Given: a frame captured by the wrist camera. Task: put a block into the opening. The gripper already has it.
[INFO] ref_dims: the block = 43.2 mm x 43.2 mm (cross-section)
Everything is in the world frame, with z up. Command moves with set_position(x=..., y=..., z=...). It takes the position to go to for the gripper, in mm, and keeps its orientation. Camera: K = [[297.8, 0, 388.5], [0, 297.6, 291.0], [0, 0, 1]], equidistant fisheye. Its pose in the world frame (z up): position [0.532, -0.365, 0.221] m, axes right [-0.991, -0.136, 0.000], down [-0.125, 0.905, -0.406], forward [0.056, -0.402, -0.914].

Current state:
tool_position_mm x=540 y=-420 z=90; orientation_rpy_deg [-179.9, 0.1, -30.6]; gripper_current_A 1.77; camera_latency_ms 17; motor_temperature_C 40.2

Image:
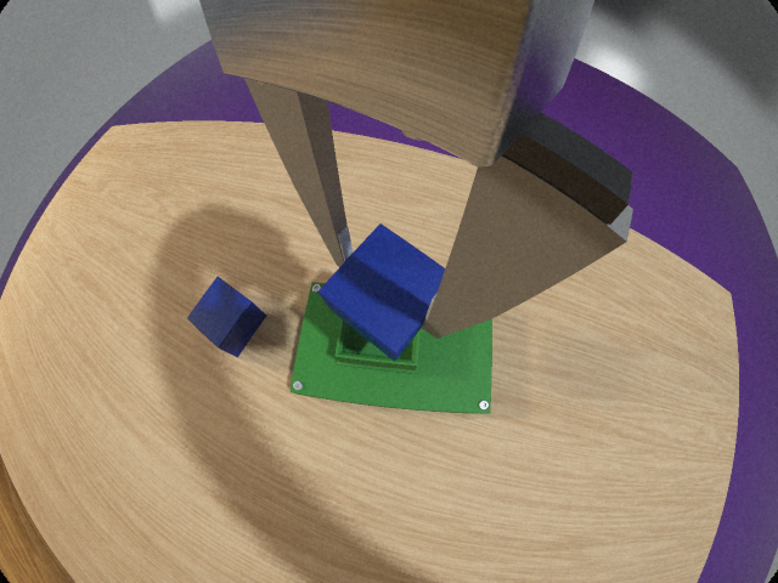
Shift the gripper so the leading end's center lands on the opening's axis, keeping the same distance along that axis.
set_position(x=545, y=-420, z=90)
